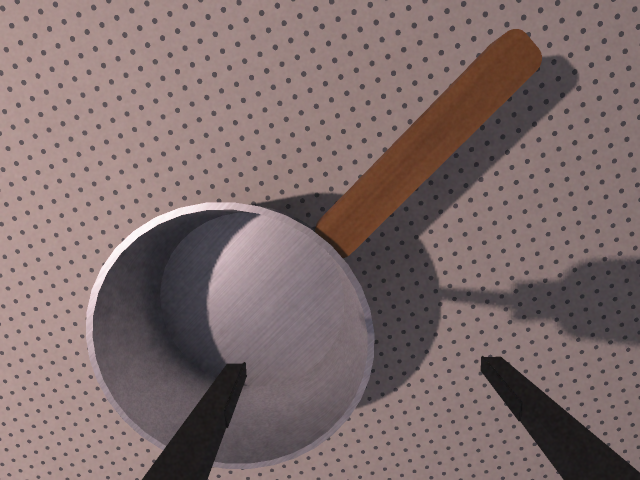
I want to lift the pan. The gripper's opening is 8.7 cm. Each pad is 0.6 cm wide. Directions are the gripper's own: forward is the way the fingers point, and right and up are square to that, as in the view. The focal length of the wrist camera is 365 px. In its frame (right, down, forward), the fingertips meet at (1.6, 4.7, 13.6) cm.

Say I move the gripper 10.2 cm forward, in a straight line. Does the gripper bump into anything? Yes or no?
No

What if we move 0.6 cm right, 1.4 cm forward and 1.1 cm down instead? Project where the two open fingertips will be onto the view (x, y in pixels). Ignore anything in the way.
(270, 374) and (479, 368)

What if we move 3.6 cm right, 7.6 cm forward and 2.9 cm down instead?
(336, 342) and (485, 338)

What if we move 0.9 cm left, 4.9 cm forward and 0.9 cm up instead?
(247, 299) and (422, 294)
